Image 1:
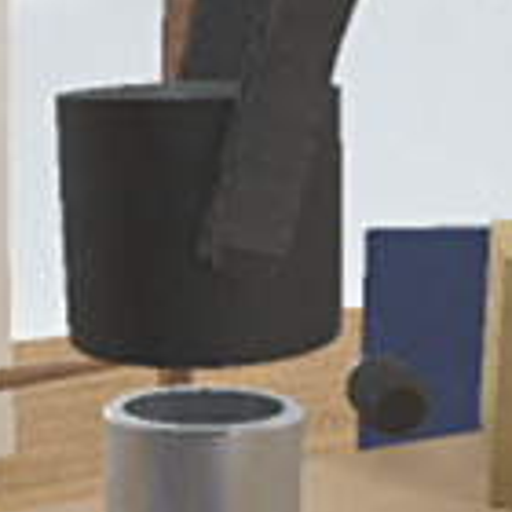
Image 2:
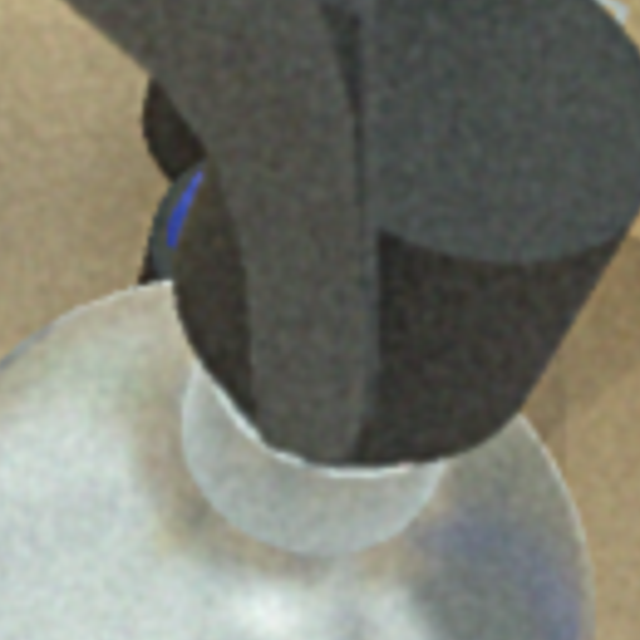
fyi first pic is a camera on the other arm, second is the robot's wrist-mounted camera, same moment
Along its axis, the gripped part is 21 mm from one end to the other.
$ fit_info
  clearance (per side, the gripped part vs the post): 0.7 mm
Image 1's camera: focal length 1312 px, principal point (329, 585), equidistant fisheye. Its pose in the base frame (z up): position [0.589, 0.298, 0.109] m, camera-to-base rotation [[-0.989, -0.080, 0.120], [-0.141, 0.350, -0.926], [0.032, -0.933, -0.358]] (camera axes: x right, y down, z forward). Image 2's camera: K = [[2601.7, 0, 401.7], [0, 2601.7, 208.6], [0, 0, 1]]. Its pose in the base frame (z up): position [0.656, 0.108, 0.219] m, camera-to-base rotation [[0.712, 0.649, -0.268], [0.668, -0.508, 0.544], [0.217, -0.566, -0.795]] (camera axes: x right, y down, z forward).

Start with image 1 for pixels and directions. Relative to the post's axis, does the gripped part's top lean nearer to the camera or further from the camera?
Nearer
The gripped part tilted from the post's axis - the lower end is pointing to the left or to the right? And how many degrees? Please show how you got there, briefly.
Lower end at (205, 333)
20 mm back along its center line: (198, 100)
If it were straight, that would be at (209, 99)
The difference has a component of 10.1 px to the left
At about 12.12 px/mm, that's 10.1 / 12.12 = 0.8 mm
Its top leans asin(0.8 / 20) = 2° that way, so its lower end points to the right
Answer: 2° right
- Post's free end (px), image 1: (203, 406)
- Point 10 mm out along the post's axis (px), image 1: (204, 292)
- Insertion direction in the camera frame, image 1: [-0.03, 0.93, 0.36]
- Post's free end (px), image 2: (343, 353)
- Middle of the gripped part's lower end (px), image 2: (360, 302)
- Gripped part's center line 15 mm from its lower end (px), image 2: (432, 153)
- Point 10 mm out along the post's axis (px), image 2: (376, 266)
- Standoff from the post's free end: 6.4 mm
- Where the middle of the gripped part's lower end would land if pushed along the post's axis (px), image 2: (339, 356)
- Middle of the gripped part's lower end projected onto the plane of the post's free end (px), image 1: (204, 405)
